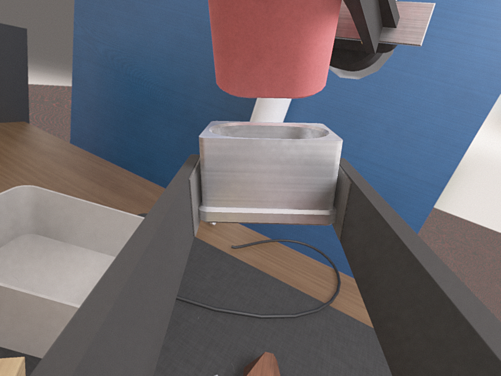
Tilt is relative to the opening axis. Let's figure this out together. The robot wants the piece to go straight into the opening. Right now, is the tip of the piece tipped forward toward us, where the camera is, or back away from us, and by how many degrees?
Back away from us, 25 degrees.
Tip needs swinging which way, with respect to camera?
Toward the camera.
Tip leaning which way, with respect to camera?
Away from the camera.
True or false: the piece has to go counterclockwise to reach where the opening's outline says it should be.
True.
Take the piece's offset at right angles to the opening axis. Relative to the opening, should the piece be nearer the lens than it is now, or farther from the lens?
Nearer
